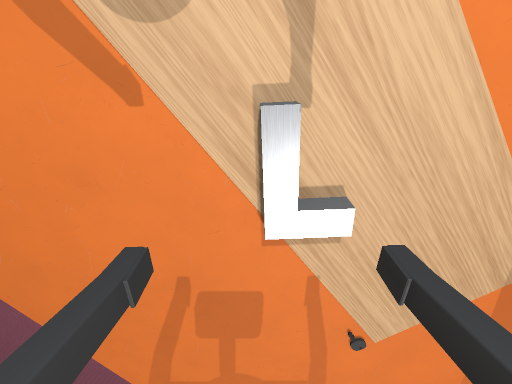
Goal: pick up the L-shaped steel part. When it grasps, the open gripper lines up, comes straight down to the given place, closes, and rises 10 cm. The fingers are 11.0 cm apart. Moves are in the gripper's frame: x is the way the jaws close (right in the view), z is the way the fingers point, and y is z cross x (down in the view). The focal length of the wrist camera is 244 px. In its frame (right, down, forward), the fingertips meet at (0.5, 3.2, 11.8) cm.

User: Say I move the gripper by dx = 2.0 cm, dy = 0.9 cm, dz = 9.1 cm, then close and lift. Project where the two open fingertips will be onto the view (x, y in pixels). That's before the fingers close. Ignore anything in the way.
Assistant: (218, 193) and (350, 193)

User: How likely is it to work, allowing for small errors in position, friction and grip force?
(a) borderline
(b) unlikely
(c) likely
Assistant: a

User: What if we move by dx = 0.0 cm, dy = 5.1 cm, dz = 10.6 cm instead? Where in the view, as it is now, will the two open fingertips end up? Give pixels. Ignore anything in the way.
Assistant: (202, 226) and (316, 226)

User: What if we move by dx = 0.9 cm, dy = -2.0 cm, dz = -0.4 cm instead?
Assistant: (161, 227) and (414, 226)
